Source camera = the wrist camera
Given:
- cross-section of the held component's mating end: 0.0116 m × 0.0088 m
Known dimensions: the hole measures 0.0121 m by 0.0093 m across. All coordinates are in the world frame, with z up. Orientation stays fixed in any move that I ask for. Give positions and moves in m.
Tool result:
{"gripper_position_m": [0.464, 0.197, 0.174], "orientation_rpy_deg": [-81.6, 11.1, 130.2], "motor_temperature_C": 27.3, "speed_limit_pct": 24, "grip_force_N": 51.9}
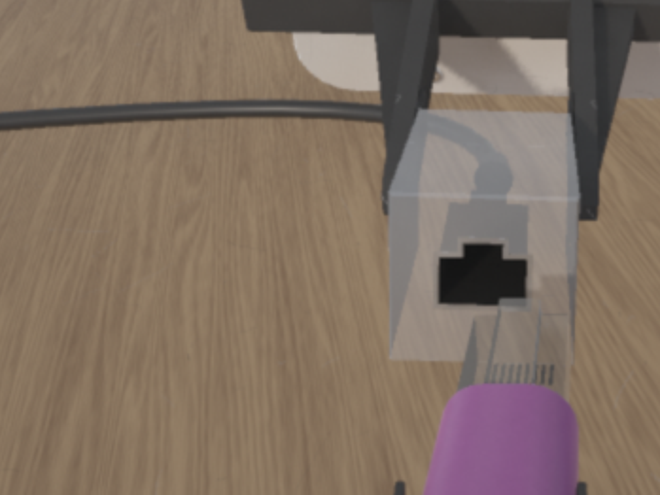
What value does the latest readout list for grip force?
51.9 N
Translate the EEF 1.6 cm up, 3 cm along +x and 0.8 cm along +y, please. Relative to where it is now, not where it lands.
[0.030, 0.008, 0.016]
